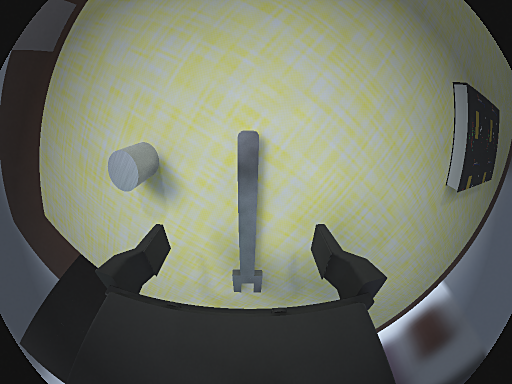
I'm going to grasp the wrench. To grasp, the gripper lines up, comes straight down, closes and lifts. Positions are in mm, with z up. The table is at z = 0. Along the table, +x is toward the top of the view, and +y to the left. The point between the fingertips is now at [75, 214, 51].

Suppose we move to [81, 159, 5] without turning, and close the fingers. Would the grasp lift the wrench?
No.

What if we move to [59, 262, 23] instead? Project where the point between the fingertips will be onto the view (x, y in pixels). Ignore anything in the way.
[180, 231]

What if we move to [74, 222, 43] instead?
[224, 232]

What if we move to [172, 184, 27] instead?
[291, 61]

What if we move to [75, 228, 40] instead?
[215, 228]

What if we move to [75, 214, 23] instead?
[240, 214]

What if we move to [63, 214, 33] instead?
[240, 237]
